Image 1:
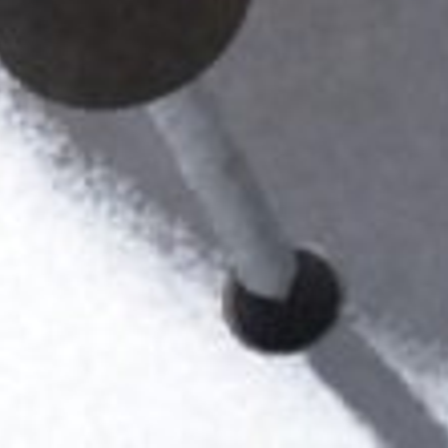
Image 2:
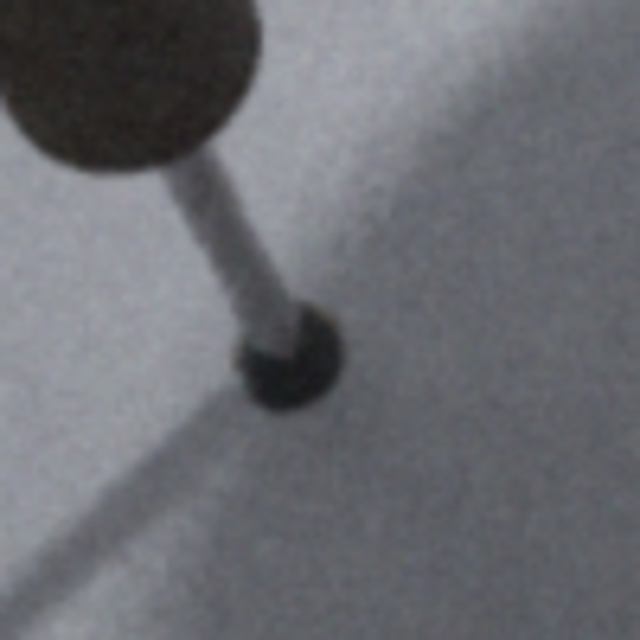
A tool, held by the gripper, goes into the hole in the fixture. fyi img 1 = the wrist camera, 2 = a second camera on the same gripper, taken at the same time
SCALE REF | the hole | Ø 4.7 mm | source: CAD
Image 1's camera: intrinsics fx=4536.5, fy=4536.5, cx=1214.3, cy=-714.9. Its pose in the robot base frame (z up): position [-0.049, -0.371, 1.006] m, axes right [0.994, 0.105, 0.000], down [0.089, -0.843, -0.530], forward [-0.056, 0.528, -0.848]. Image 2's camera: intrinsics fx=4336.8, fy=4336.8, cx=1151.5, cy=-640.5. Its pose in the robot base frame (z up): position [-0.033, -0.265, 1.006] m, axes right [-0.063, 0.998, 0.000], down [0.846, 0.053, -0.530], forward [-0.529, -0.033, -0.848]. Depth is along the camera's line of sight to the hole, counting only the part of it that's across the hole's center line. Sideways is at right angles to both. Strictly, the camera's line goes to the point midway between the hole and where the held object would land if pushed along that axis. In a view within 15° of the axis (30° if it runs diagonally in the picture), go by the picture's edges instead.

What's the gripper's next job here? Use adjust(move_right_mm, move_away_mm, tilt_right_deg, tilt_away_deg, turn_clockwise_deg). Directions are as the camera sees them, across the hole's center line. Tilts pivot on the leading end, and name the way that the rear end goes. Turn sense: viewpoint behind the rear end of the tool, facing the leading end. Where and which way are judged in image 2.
adjust(0.0, -0.1, 0, 0, 0)
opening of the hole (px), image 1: (284, 297)
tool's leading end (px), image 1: (282, 296)
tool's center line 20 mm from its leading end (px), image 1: (194, 126)
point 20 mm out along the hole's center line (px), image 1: (196, 125)
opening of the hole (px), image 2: (289, 356)
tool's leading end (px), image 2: (288, 354)
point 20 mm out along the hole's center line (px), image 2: (207, 194)
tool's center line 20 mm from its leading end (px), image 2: (203, 191)
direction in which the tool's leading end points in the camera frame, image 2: [0.01, 0.53, 0.85]
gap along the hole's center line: 0.2 mm
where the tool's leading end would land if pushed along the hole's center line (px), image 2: (289, 355)
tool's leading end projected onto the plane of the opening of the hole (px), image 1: (283, 297)
